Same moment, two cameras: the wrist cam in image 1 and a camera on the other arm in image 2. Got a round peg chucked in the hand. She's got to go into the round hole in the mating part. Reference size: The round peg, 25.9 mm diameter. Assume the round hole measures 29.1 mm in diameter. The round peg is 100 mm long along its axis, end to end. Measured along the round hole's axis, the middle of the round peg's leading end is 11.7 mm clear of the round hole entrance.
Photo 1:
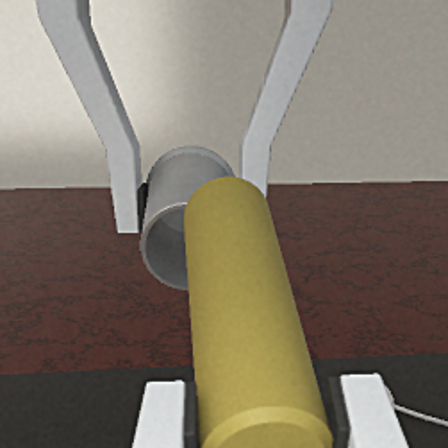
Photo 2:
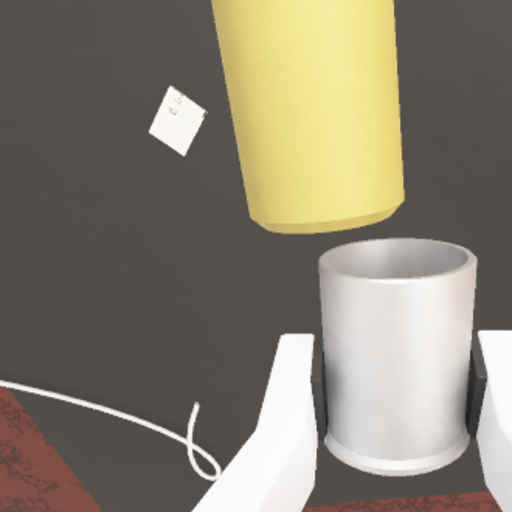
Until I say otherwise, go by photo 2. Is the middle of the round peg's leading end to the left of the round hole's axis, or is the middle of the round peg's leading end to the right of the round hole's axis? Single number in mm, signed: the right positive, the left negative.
-12.6
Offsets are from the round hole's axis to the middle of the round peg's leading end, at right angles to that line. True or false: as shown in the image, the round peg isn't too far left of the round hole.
False
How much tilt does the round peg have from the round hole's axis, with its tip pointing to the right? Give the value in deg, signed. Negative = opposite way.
4
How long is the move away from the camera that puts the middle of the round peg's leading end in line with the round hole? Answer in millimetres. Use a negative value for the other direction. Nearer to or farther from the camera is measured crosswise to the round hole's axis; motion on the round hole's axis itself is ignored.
17.4
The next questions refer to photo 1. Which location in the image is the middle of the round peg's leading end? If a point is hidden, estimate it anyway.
(226, 216)
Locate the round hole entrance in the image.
(188, 249)
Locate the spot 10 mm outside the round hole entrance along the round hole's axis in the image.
(187, 265)
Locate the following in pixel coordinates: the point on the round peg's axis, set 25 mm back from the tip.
(233, 259)
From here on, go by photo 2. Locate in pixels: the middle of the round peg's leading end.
(328, 217)
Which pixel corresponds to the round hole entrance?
(396, 256)
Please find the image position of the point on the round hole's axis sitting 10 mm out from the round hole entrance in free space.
(397, 206)
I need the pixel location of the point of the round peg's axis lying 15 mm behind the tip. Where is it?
(317, 121)
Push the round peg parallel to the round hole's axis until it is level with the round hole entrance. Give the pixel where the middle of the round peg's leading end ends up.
(331, 284)
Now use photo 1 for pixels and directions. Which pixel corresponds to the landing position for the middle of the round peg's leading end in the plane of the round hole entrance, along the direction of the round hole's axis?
(225, 198)
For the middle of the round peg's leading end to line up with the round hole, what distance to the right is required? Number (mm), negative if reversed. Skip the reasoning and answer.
-11.9
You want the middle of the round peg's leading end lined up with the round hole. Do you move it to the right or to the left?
Left
